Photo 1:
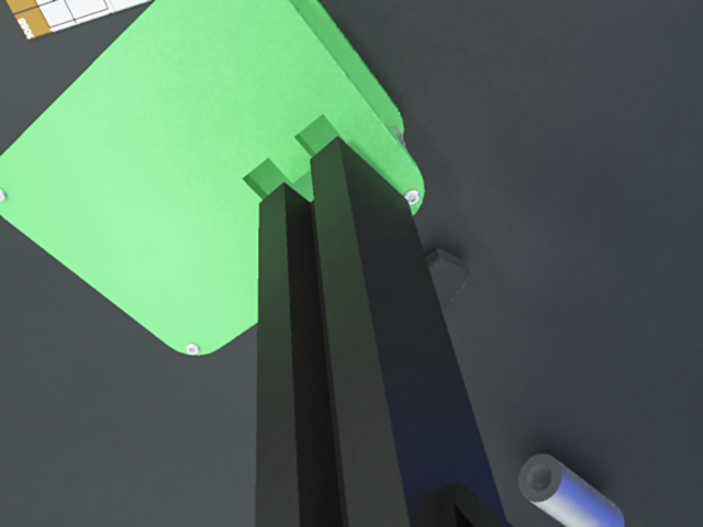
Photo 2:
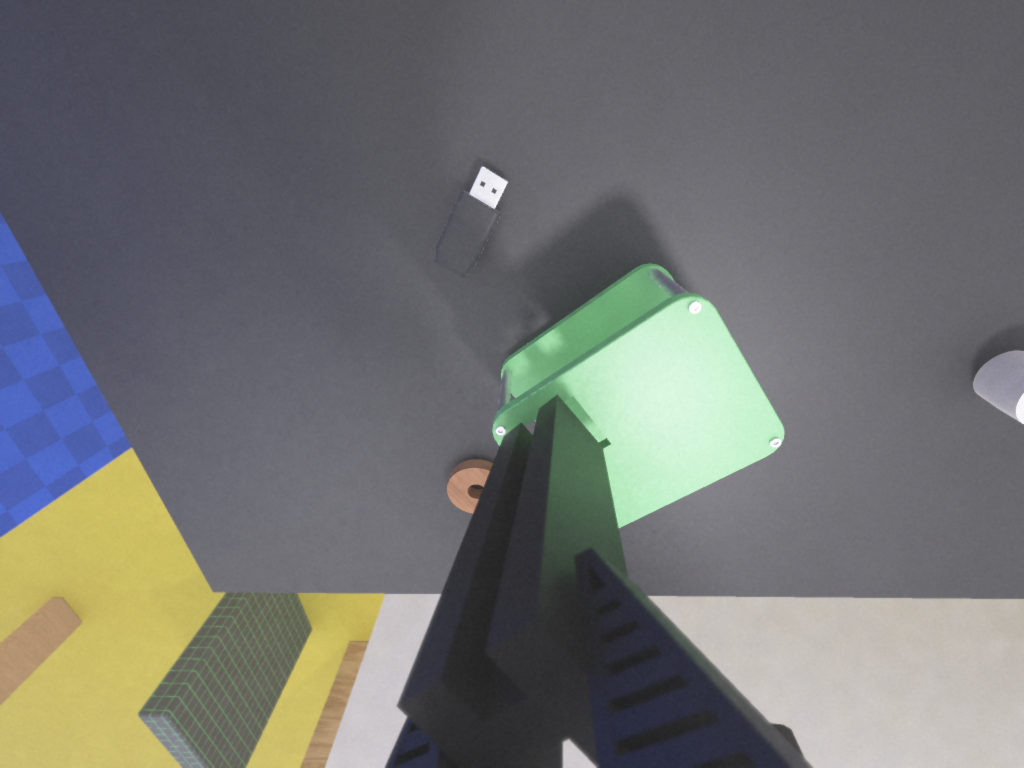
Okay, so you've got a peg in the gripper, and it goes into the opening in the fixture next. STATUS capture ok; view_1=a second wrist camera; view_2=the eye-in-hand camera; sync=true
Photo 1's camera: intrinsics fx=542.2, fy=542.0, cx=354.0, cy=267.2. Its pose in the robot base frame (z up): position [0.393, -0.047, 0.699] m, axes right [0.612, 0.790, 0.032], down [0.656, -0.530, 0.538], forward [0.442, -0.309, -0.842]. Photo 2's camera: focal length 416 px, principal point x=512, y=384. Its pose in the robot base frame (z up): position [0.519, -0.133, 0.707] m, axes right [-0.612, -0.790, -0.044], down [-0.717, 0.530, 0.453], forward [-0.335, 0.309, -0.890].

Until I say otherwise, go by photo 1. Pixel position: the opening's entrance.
x=316, y=186
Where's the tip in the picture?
x=334, y=201
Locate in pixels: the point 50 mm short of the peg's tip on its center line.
x=359, y=363
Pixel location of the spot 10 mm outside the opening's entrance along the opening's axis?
x=314, y=203
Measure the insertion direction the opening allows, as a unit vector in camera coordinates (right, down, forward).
[-0.03, -0.54, 0.84]
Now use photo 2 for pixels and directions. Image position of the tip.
x=552, y=441
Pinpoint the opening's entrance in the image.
x=563, y=437
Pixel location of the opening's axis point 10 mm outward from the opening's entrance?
x=565, y=452
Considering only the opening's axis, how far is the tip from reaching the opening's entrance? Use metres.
0.005 m
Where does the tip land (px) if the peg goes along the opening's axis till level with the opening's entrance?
x=552, y=433
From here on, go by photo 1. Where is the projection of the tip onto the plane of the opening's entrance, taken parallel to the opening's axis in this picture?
x=334, y=192
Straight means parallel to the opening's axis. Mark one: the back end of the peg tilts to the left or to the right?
right
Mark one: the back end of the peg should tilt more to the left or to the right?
left
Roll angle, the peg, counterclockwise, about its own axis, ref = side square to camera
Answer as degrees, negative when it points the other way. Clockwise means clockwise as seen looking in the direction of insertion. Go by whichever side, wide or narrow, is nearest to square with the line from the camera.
+36
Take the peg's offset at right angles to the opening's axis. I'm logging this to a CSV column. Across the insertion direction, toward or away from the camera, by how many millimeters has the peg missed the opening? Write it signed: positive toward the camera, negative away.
-2
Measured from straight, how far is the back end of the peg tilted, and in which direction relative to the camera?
12°, away from the camera
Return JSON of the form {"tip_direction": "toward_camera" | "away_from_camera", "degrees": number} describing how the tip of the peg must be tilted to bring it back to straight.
{"tip_direction": "away_from_camera", "degrees": 12}
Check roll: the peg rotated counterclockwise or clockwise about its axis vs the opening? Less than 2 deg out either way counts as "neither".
Counterclockwise
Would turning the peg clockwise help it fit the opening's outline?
Yes.
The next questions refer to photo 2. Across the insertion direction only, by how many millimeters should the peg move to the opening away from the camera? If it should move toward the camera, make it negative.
+2 mm
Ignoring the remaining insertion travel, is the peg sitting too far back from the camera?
No.
